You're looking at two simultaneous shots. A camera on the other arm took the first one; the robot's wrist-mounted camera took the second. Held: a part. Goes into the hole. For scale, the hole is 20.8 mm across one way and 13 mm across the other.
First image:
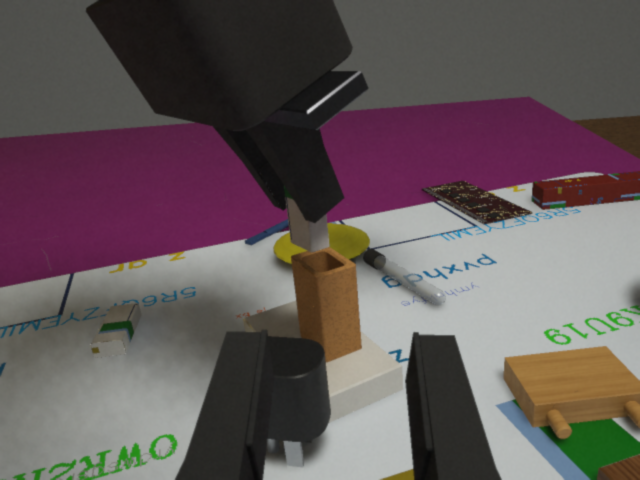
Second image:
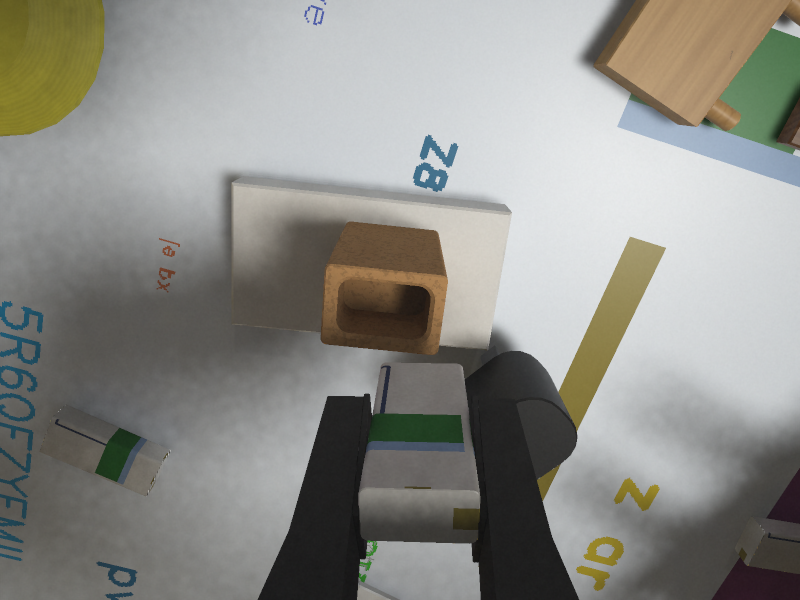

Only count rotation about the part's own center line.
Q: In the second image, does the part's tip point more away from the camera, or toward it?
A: away
